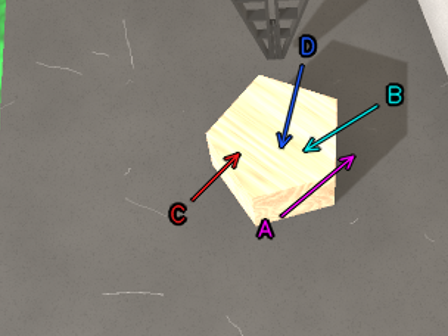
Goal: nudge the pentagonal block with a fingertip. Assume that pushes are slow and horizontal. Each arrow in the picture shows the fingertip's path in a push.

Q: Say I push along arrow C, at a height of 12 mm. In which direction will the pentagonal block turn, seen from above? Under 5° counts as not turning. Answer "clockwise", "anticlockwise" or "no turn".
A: clockwise
